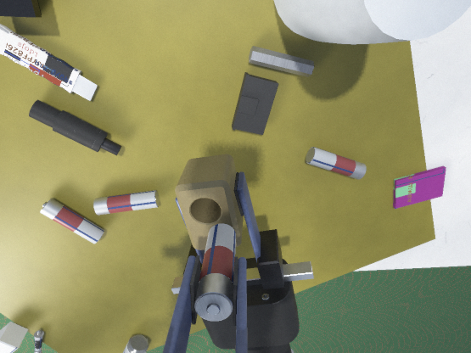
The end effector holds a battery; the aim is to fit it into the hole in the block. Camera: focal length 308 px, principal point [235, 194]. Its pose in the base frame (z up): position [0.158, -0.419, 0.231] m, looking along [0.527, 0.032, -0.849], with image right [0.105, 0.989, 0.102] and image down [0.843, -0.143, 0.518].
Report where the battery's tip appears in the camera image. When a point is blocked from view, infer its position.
[222, 235]
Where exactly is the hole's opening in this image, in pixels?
[205, 211]
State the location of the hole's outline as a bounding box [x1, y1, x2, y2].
[190, 198, 221, 223]
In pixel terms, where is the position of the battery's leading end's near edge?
[224, 223]
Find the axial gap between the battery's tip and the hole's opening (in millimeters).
4.6 mm
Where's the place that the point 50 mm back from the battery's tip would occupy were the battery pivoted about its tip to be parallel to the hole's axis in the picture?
[208, 320]
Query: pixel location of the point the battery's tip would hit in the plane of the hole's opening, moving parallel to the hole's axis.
[223, 229]
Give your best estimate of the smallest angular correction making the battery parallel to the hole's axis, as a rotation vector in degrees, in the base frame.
[3, 8, 1]
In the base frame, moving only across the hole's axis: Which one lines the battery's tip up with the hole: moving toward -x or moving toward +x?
-x
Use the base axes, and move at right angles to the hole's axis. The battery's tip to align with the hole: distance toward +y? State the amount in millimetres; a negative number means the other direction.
-7.4
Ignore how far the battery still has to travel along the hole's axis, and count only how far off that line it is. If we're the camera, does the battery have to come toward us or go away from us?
toward us
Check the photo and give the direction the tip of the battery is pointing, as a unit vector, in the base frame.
[0.13, 0.11, -0.98]
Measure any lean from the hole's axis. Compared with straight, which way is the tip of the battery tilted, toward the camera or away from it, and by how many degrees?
Away from the camera, 8°
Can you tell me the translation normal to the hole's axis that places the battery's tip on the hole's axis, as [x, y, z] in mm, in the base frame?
[-12.1, -7.4, -1.3]
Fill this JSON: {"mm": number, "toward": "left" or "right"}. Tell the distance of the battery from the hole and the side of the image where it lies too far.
{"mm": 10.8, "toward": "right"}
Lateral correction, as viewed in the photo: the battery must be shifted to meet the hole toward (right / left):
Left
